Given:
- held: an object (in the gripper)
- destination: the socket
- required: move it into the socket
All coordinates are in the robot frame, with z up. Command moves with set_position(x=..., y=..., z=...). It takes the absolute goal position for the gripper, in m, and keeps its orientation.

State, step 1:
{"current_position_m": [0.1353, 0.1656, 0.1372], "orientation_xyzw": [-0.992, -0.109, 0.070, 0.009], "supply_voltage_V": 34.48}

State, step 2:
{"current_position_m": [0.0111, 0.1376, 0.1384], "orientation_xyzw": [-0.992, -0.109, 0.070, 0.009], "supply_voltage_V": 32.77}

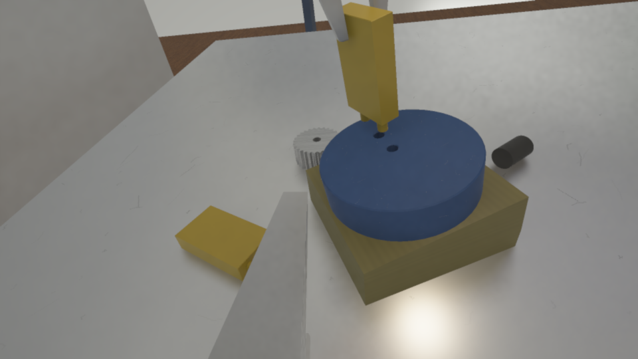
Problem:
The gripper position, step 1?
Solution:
[0.1353, 0.1656, 0.1372]

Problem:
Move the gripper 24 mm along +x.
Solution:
set_position(x=0.0351, y=0.1376, z=0.1384)
